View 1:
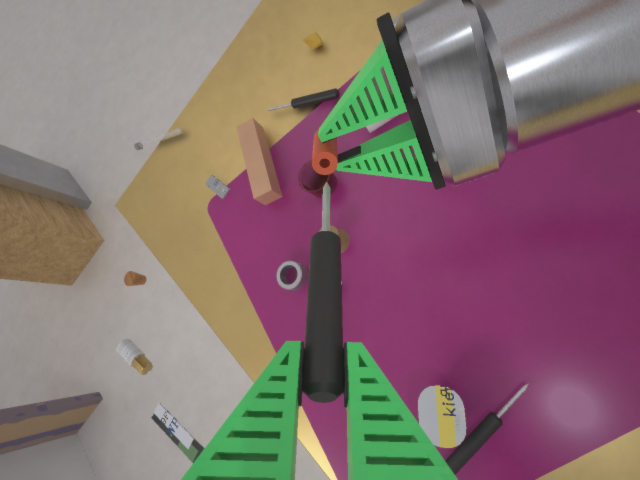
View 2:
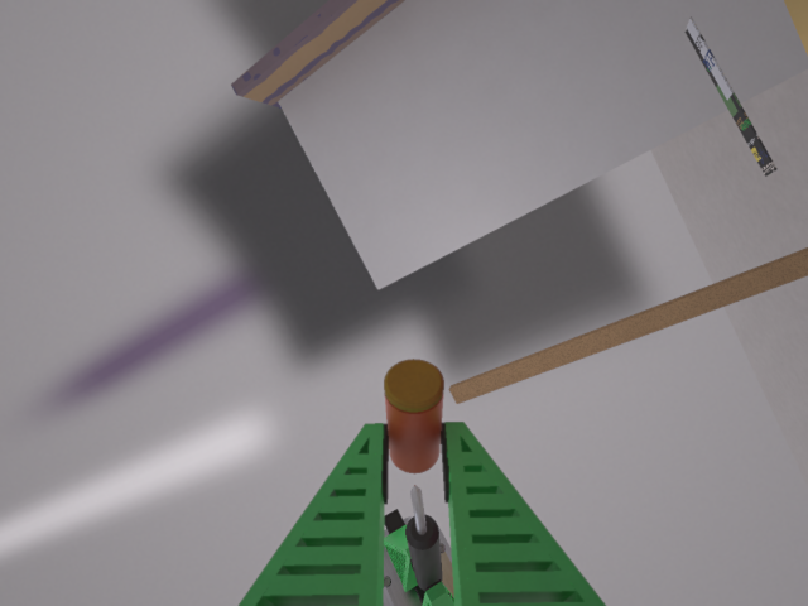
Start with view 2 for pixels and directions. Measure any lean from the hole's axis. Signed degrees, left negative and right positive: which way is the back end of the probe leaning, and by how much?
+4°
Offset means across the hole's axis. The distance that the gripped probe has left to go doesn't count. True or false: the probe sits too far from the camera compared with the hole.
False
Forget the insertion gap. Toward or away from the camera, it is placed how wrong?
Too much toward the camera
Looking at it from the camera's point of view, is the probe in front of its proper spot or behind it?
front
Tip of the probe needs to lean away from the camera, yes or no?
Yes
